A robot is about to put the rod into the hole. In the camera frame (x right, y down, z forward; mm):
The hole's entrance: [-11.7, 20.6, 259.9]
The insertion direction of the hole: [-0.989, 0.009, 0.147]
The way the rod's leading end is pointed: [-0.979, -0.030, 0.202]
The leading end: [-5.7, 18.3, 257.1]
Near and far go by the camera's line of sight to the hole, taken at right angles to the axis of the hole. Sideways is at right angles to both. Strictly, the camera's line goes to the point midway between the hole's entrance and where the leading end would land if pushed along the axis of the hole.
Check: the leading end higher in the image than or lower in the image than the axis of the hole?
Higher
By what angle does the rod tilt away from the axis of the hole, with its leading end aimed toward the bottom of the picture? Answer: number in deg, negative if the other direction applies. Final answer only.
-2.5
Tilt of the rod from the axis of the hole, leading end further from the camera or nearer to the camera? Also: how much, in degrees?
Further, 3.0°
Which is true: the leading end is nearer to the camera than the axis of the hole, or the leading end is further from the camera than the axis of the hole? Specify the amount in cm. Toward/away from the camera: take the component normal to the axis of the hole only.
Nearer, 0.20 cm
